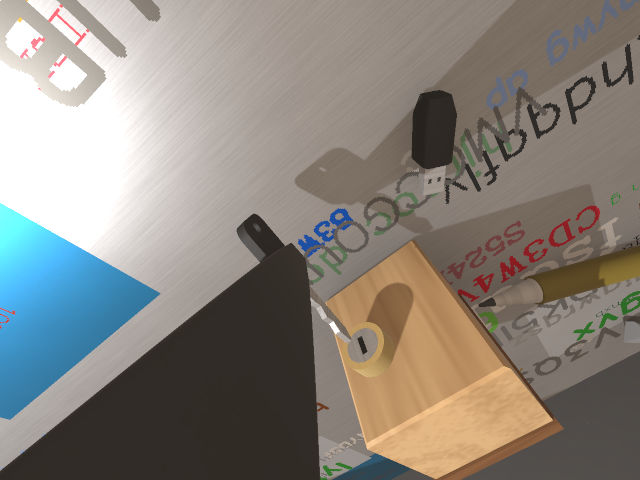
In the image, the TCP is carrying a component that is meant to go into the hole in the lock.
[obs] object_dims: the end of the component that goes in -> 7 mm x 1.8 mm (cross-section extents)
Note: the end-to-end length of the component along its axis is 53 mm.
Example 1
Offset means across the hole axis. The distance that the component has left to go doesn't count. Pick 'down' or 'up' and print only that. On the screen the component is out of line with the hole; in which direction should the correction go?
up
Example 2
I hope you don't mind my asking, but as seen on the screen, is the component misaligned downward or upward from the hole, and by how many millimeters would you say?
Downward, 2 mm
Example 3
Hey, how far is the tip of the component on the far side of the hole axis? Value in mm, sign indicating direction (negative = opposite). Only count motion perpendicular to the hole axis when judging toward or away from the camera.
-3
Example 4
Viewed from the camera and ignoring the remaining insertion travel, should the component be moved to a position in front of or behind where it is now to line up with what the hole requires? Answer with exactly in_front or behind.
behind
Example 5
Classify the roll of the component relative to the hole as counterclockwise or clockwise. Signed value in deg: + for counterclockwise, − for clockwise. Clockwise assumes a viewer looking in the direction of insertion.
1
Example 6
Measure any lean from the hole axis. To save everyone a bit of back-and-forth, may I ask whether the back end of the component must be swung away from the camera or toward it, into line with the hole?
Toward
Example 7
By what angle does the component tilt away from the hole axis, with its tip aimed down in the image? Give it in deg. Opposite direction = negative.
12
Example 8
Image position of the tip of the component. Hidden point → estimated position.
[348, 340]
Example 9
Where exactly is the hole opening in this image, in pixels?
[362, 344]
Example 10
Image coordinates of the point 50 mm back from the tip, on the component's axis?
[251, 228]
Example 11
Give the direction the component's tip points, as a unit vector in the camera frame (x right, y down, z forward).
[0.62, 0.76, 0.22]
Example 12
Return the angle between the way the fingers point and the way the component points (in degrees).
88°
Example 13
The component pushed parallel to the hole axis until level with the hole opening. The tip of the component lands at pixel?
[364, 352]
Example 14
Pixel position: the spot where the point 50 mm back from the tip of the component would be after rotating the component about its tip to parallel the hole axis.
[239, 261]
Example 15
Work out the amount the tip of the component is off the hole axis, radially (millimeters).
3 mm
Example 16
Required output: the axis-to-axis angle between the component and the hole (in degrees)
21°
